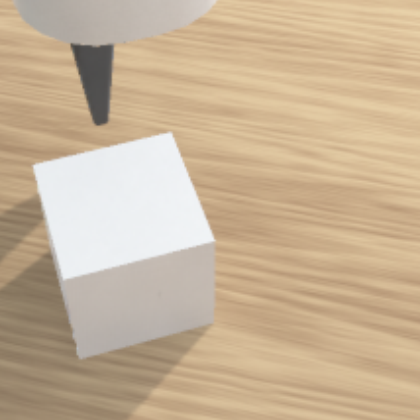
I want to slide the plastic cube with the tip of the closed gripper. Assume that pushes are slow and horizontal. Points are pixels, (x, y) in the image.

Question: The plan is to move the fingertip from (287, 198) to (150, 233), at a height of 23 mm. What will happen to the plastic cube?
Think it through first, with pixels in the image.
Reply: In the image, it goes mostly left.
The center of mass is at (125, 245). Projected to the push's height, it's at (124, 240).
The push's line passes through the center of mass.
Pushing left, through the center of mass, slides it with almost no turn.
Answer: It slides along with almost no turn.
